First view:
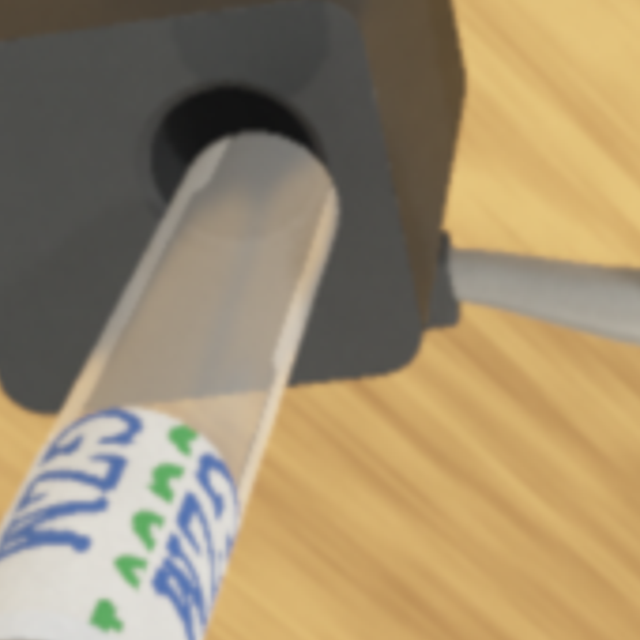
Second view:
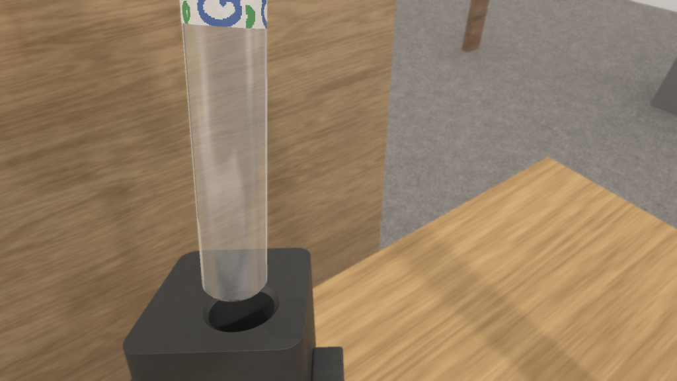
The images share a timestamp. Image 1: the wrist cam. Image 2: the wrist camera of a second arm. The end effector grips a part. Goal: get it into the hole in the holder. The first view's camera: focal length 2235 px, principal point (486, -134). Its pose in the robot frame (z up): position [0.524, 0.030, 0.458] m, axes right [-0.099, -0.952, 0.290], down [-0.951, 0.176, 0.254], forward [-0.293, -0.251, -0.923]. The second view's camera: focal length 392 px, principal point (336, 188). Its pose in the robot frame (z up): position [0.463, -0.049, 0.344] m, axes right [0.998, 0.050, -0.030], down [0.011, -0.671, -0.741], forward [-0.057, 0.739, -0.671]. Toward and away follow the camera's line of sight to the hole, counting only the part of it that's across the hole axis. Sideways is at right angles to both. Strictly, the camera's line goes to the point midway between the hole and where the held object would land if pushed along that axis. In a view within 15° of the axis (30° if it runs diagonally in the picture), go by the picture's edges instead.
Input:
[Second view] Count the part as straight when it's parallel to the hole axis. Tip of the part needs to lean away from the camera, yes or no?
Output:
No
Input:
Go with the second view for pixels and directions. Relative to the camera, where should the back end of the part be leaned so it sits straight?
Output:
Away from the camera
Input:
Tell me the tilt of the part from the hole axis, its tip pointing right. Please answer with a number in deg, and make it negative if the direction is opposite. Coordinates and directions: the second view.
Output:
-5
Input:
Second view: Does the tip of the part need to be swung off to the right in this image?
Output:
Yes.
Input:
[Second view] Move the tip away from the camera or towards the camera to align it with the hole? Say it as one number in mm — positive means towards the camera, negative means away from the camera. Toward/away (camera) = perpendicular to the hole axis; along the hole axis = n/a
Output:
-4.9
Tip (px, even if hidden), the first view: (260, 204)
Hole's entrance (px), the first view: (231, 169)
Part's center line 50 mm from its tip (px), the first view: (152, 460)
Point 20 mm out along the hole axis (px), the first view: (193, 267)
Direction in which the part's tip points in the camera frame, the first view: [0.06, -0.22, 0.97]
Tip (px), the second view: (235, 283)
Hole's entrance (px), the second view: (241, 305)
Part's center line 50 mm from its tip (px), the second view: (226, 64)
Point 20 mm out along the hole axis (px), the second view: (232, 237)
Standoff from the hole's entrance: 10.3 mm
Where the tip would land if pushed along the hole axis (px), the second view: (240, 318)
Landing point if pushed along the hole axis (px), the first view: (277, 156)
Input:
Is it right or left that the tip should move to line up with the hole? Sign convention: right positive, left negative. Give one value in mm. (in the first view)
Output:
-3.8
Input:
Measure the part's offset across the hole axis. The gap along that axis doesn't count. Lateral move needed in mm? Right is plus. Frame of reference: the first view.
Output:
-3.8 mm
